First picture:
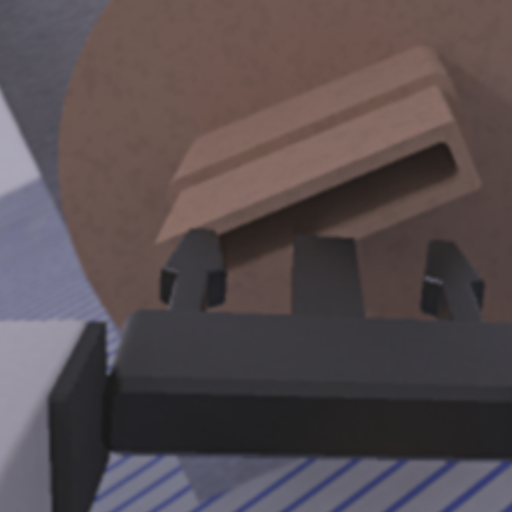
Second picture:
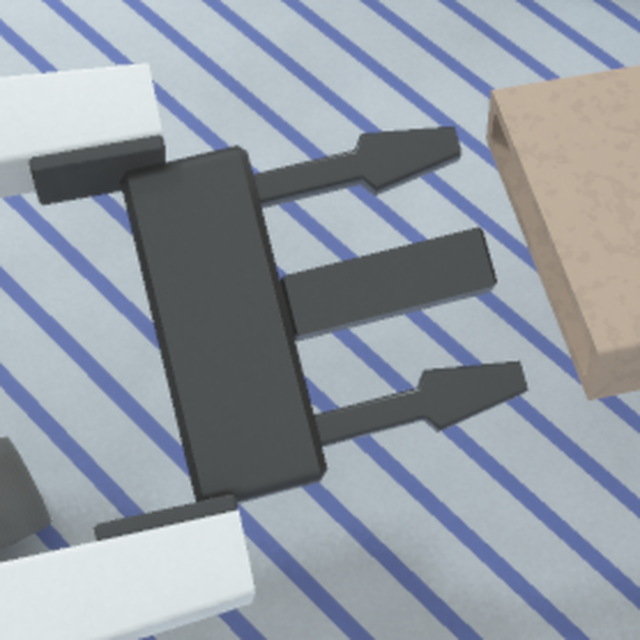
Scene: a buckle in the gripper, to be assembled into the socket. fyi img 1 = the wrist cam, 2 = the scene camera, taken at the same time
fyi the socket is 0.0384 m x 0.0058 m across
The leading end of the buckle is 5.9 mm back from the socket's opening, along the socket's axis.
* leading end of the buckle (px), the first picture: (322, 252)
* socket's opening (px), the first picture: (318, 216)
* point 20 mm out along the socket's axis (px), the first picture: (314, 266)
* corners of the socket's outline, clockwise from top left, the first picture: (171, 254), (446, 138), (463, 178), (189, 293)
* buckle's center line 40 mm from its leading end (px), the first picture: (334, 420)
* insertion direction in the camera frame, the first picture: [-0.10, -0.14, 0.98]
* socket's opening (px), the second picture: (537, 238)
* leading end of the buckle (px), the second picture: (488, 258)
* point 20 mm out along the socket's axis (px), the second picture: (378, 268)
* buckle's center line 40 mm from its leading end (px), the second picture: (167, 339)
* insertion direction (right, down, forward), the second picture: [0.96, -0.17, 0.21]
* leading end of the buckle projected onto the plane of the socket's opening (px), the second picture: (534, 250)
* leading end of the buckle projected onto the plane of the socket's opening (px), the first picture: (323, 238)
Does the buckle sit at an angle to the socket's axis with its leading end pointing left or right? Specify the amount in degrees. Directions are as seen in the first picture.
left, 2.7°
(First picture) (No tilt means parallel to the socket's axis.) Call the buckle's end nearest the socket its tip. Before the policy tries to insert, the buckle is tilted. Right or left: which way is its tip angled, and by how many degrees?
Left, 2.7 degrees
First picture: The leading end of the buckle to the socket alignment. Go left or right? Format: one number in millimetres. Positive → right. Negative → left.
-1
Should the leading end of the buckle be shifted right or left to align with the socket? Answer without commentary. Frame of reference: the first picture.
left
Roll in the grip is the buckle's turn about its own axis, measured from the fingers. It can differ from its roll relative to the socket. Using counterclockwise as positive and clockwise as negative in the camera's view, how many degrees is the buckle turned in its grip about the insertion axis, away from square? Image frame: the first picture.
-4.7°
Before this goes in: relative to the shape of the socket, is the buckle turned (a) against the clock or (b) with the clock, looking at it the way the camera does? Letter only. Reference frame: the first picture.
b
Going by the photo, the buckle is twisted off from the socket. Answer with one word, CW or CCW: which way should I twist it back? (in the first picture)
CCW
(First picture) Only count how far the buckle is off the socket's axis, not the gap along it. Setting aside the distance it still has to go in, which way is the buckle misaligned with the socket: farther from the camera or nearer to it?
Farther
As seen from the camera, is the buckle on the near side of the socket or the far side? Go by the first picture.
far
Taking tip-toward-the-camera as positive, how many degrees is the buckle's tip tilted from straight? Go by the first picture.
4.3 degrees
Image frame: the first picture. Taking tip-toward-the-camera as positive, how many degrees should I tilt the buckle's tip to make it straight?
-4.3 degrees
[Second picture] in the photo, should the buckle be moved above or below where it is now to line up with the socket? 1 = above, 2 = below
1
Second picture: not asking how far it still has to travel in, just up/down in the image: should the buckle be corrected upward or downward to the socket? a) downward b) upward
b
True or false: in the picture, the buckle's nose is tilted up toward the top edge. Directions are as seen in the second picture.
True
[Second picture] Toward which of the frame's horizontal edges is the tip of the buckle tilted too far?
Toward the top edge
